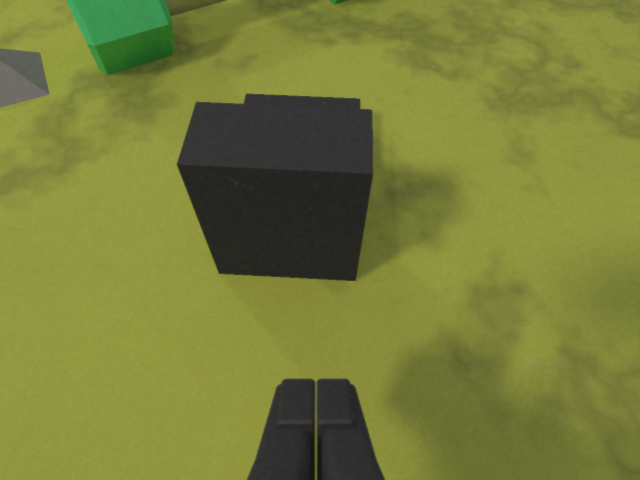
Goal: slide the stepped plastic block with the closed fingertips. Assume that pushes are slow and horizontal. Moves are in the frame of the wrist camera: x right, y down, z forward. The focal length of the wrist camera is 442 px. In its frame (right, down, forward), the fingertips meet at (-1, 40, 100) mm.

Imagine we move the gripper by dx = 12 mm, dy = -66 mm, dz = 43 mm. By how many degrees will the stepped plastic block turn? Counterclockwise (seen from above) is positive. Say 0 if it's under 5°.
22
